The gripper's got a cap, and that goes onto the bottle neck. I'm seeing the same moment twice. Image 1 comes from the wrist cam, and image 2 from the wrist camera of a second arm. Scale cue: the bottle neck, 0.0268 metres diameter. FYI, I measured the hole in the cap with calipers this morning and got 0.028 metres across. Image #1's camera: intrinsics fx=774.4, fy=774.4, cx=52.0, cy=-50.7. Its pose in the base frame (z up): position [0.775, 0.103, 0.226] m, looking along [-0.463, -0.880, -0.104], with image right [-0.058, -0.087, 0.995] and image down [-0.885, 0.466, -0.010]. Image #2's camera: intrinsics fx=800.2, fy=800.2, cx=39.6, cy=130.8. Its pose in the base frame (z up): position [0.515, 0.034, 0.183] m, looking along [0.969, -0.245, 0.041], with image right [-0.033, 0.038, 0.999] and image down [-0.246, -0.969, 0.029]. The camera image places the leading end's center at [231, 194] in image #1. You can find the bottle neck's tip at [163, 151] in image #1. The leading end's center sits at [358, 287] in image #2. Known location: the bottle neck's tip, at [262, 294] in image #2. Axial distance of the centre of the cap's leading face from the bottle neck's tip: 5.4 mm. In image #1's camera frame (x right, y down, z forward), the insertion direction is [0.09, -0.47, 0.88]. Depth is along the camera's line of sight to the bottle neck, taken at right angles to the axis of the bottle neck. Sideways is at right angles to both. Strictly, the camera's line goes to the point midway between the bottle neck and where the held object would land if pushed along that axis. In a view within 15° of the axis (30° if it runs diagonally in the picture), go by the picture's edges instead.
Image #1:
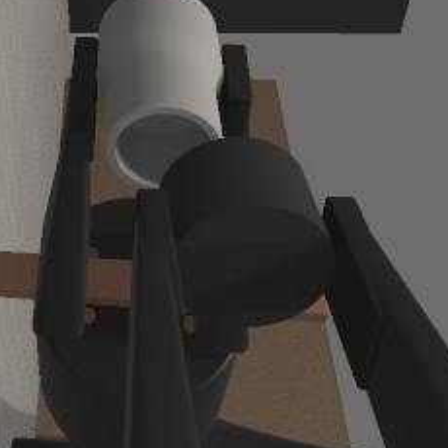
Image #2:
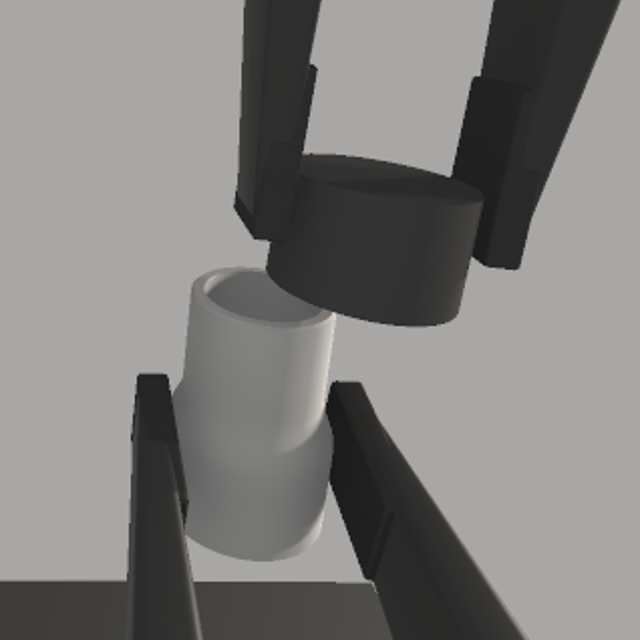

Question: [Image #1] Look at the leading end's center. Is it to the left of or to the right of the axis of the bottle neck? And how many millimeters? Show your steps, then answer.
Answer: Leading end at [231, 194], bottle neck at [163, 151]
Gap along the axis ≈ 5.4 mm
Pushed straight on, it lands at [228, 177]
Its miss has a component of 61.8 px right
Scale that way ≈ 4.48 px/mm
Offset = 61.8 / 4.48 = 13.8 mm
Final answer: 13.8 mm right

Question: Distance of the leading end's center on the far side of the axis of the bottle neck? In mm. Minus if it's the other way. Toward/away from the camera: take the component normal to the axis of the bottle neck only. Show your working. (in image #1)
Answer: Image #1: leading end at [231, 194], bottle neck at [163, 151]
Image #2: leading end at [358, 287], bottle neck at [262, 294]
Let g be the gap along the axis, d the offset away from image #1's camera, and s the offset to the right in image #1
s ≈ 13.8 mm
In image #1 it looks 9.6 mm out along the axis: 0.67 g + 0.74 d - 0.04 s = 9.6
In image #2 it looks 4.1 mm out along the axis: 0.91 g - 0.37 d + 0.18 s = 4.1
Solving: g = 5.4 mm, d = 8.9 mm
Final answer: +8.9

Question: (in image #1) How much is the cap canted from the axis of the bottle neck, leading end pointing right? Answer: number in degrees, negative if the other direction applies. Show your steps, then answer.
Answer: Leading end at [231, 194]
20 mm back along its center line: [250, 266]
If it were straight, that would be at [243, 270]
The difference has a component of 7.5 px right
At about 5.15 px/mm, that's 7.5 / 5.15 = 1.5 mm
Its tail end leans asin(1.5 / 20) = 4° that way, so its leading end points left
Final answer: -4
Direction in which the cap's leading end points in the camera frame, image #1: [0.02, -0.42, 0.91]
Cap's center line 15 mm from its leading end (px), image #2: [373, 207]
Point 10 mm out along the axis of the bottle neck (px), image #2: [268, 245]
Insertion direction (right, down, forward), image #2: [-0.04, 0.97, 0.25]
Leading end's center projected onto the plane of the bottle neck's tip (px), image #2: [354, 314]
